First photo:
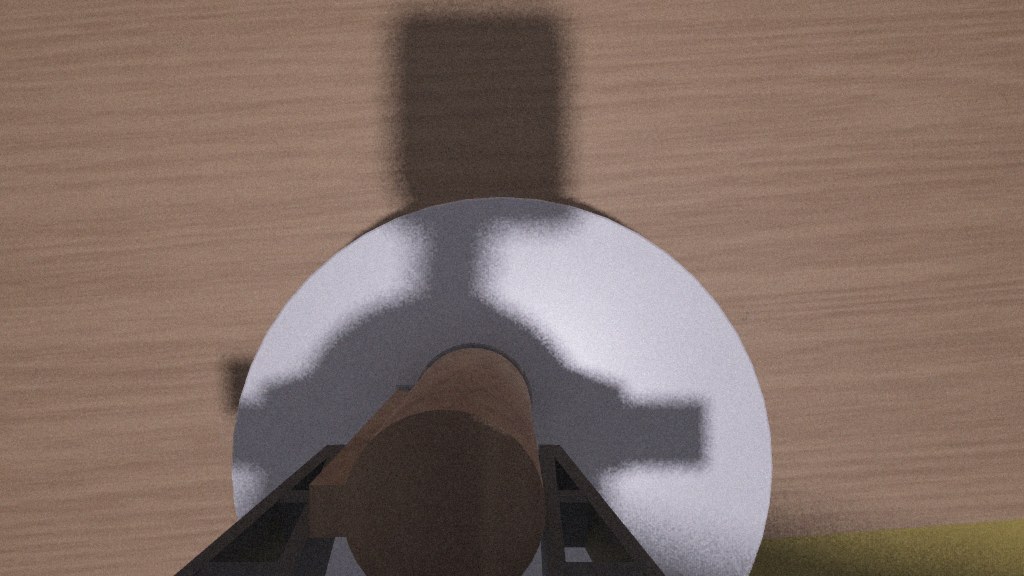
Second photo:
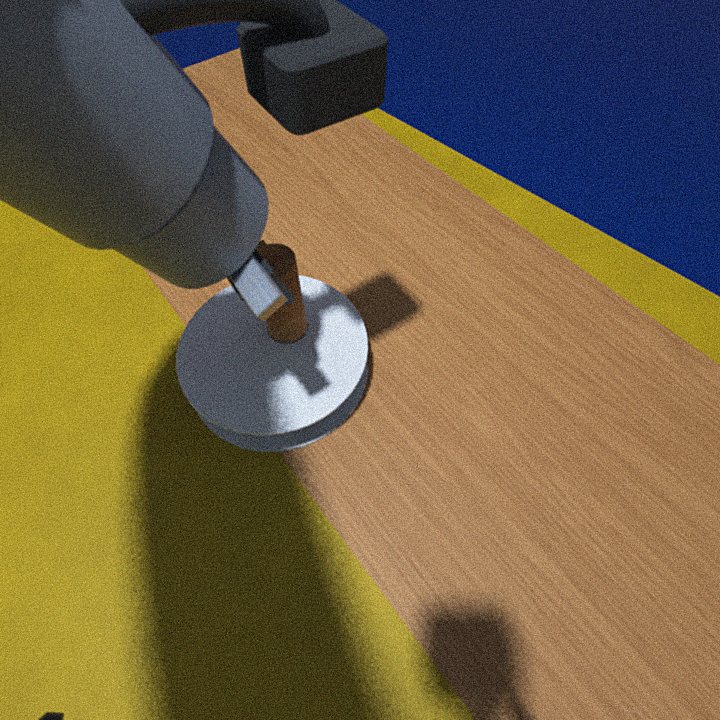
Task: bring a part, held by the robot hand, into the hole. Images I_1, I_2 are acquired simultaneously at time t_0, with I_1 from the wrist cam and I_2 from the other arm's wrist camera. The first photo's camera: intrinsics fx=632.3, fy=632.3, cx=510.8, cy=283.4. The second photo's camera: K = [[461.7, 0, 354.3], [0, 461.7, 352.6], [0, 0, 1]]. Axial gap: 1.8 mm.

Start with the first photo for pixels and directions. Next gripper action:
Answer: It's lined up and straight, so slide it straight in.
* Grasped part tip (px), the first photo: (472, 405)
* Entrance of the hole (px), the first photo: (473, 402)
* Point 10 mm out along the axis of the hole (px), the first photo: (470, 413)
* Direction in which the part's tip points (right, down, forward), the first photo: [0.00, -0.03, 1.00]
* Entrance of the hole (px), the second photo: (288, 327)
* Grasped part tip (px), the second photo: (287, 325)
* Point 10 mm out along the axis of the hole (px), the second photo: (285, 317)
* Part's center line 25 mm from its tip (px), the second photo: (281, 299)
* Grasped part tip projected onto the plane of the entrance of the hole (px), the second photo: (287, 327)
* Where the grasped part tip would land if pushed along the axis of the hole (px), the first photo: (473, 403)

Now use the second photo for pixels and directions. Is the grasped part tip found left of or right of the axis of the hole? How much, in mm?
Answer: 0.1 mm left

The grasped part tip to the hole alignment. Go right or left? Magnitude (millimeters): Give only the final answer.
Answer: 0.1 mm right
